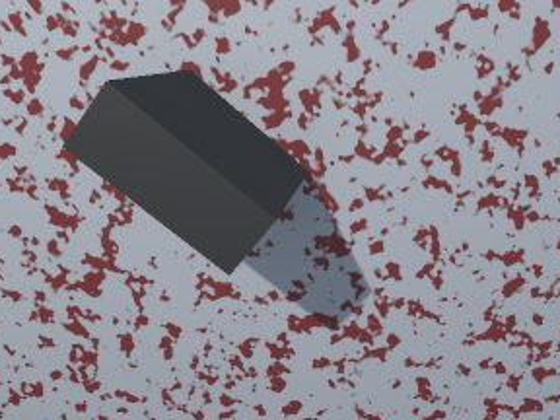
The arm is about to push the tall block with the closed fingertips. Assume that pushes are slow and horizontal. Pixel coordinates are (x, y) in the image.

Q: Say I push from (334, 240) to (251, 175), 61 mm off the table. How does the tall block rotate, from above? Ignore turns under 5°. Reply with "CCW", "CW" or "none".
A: CCW
